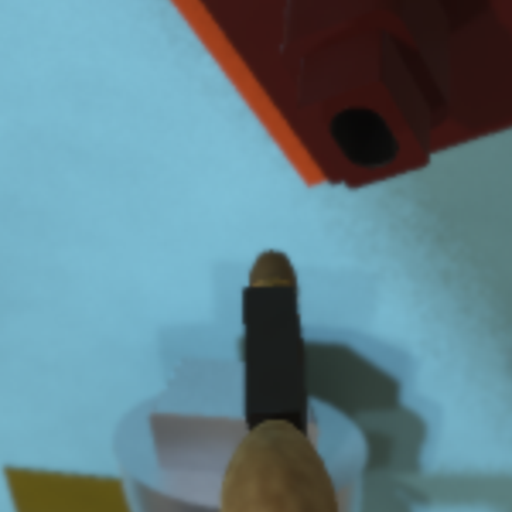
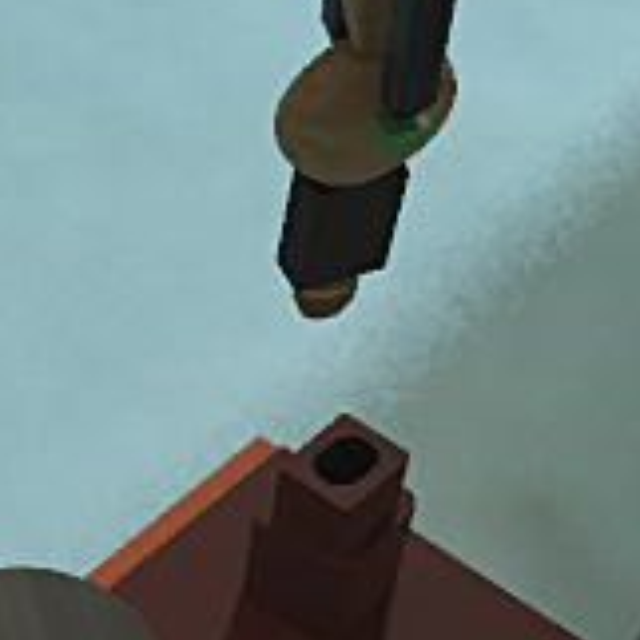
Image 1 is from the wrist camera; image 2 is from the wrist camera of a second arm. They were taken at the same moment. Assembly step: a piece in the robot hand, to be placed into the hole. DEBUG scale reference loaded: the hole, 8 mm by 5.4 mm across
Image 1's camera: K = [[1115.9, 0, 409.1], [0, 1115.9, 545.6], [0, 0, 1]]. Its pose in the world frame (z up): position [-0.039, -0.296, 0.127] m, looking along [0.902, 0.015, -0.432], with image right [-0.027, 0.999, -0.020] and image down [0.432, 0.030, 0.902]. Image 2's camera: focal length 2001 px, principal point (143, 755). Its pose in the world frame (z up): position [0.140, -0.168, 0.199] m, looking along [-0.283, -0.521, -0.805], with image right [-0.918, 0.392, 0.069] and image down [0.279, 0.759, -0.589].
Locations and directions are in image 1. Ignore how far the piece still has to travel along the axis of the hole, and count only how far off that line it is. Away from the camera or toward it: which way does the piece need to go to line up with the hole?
toward
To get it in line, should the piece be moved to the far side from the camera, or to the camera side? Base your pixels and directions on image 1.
To the camera side, 2.3 mm.
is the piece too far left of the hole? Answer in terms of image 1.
yes
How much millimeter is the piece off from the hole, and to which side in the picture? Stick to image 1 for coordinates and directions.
8.1 mm to the left
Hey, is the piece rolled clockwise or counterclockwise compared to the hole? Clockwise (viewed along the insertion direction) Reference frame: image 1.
Clockwise
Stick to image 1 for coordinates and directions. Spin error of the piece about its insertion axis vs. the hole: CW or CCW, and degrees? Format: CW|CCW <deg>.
CW 24
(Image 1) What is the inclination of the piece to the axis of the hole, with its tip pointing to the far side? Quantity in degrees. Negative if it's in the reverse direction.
-1
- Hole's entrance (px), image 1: (364, 138)
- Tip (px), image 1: (273, 266)
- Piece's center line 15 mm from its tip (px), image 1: (277, 397)
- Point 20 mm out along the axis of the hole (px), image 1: (356, 295)
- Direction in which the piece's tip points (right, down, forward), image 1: [-0.07, -0.91, 0.41]
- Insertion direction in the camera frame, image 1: [0.02, -0.90, 0.43]
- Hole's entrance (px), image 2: (345, 460)
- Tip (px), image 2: (321, 307)
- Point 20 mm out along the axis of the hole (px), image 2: (374, 323)
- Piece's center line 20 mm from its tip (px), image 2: (352, 165)
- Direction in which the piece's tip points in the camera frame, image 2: [-0.08, 0.51, 0.86]
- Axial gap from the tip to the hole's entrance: 15.7 mm
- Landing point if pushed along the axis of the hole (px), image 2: (301, 413)
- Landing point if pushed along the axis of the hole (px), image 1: (284, 146)
